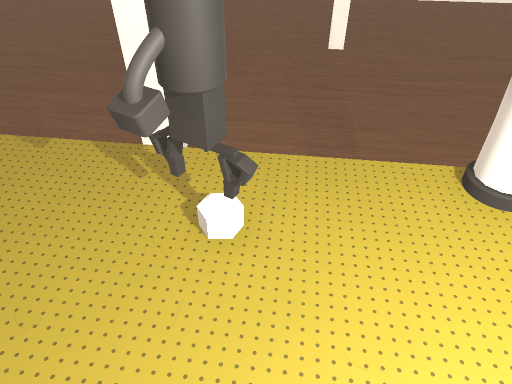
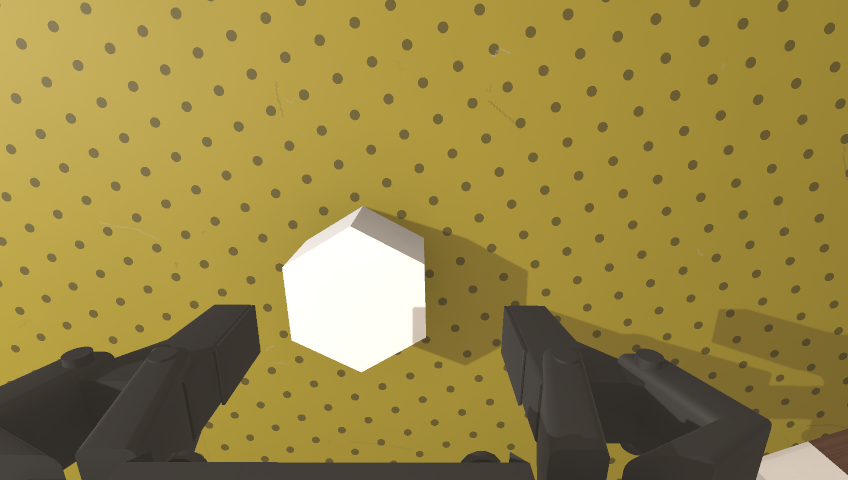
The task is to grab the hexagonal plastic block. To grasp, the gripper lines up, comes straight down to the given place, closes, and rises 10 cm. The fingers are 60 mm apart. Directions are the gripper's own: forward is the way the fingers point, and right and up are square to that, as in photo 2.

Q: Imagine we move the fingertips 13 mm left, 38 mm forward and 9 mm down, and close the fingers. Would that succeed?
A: Yes.

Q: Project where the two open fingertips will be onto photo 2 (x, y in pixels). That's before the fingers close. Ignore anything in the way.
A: (264, 298) and (442, 299)

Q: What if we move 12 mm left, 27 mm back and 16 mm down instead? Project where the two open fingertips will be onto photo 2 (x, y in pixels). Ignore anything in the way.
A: (155, 469) and (461, 470)

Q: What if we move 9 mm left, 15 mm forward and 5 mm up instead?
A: (244, 285) and (461, 286)

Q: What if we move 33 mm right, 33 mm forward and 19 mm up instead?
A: (400, 221) and (594, 222)

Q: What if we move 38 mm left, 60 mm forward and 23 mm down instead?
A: (223, 305) and (374, 305)
